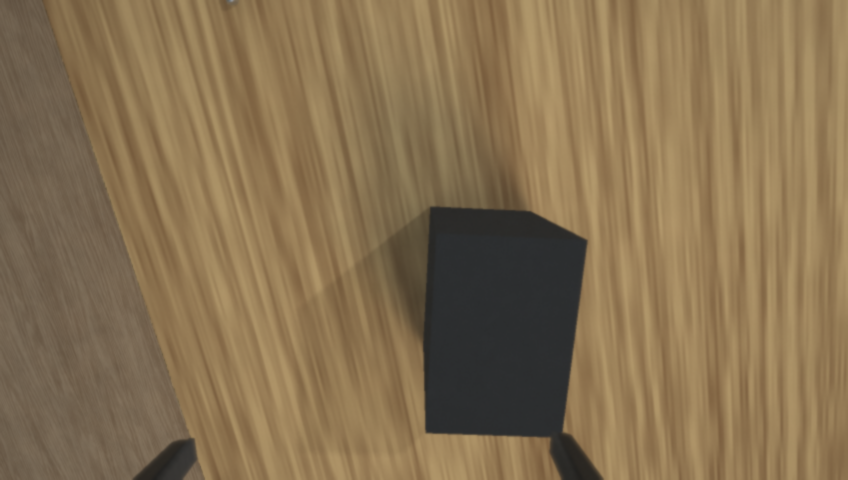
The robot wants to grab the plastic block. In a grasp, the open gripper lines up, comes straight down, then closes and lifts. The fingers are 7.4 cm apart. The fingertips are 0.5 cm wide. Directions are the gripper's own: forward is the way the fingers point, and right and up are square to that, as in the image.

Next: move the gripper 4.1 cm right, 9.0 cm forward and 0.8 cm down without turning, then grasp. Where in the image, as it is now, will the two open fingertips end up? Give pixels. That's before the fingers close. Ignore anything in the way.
[406, 316] and [579, 313]

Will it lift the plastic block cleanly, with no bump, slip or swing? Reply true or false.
true
